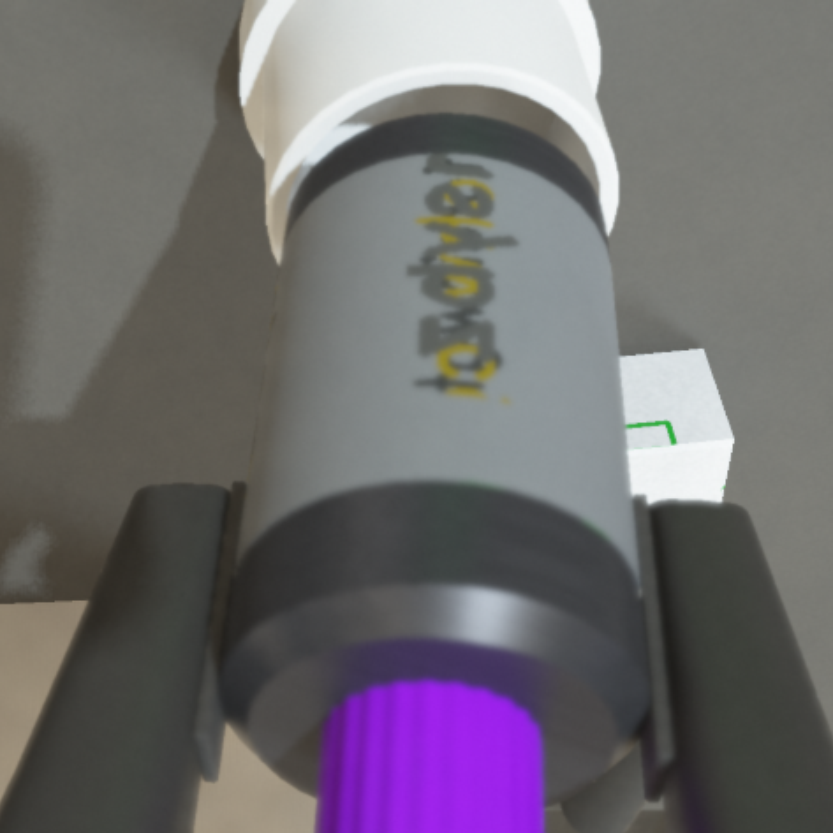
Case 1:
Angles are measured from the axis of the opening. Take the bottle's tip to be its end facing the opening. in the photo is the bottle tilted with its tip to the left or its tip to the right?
right
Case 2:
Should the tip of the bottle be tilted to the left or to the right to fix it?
The tip should be tilted to the left.
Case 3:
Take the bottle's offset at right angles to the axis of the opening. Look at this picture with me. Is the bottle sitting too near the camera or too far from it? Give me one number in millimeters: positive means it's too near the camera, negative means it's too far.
+3 mm
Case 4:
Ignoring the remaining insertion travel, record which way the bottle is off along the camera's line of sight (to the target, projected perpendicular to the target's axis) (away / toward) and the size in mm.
Toward, 3 mm
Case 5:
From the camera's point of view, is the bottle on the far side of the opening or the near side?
The near side
